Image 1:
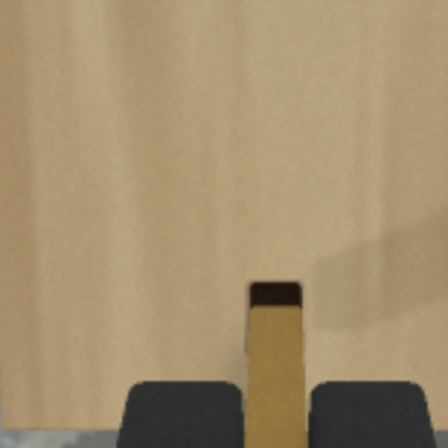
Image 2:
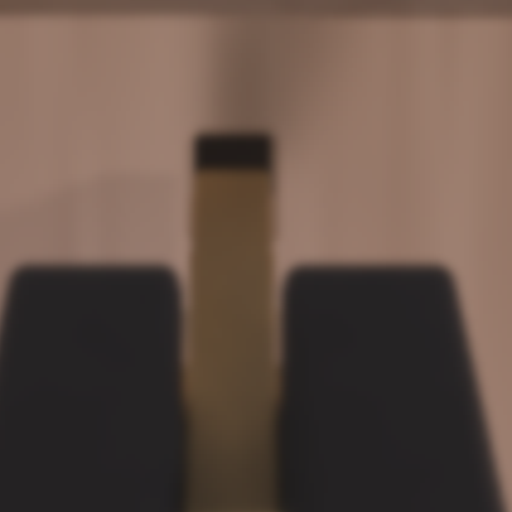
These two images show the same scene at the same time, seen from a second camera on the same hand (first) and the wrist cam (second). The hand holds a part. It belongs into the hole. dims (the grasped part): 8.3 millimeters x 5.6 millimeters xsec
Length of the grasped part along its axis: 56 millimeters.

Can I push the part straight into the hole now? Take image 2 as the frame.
Yes. It's lined up and straight, so push it straight in.

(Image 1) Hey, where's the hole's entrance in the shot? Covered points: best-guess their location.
(275, 319)

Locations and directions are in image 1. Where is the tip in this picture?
(276, 343)

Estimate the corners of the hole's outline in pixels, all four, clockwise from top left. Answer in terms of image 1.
(248, 283), (302, 283), (302, 356), (248, 356)

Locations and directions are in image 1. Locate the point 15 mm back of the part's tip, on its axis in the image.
(276, 392)

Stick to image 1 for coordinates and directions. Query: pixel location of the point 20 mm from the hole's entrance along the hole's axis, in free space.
(275, 382)

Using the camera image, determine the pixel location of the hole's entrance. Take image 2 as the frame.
(233, 188)

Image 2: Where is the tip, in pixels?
(231, 225)

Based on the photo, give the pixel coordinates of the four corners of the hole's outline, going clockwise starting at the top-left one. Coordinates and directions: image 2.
(192, 133), (273, 133), (273, 243), (193, 243)

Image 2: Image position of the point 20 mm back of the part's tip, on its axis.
(231, 329)

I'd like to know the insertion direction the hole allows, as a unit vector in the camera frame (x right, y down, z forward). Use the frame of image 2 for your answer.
[0.00, -0.34, 0.94]

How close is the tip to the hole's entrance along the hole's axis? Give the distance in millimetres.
7.9 mm

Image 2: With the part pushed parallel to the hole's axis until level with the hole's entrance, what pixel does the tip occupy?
(231, 189)

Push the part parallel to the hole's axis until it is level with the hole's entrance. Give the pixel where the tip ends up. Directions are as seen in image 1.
(276, 319)
